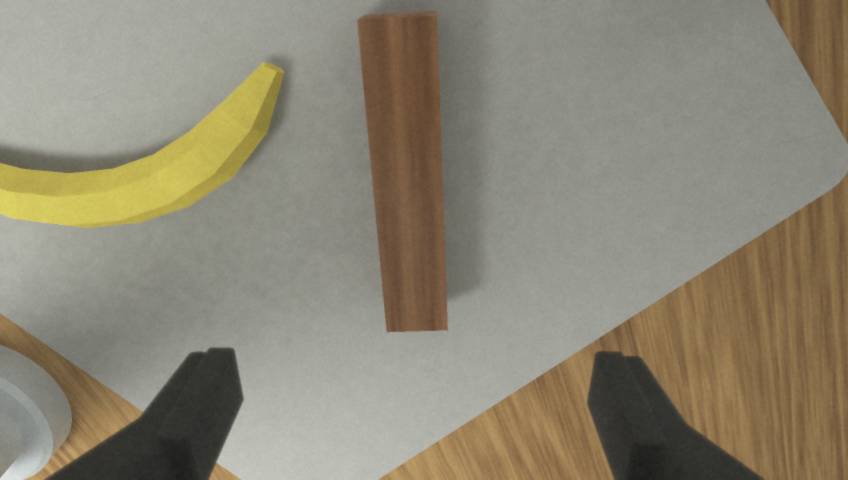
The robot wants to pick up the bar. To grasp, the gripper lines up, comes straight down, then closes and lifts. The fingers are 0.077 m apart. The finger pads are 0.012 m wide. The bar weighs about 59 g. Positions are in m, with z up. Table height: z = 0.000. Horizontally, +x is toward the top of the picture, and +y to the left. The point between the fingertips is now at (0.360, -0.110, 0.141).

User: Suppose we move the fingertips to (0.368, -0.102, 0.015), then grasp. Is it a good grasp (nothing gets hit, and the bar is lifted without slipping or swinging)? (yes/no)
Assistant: yes
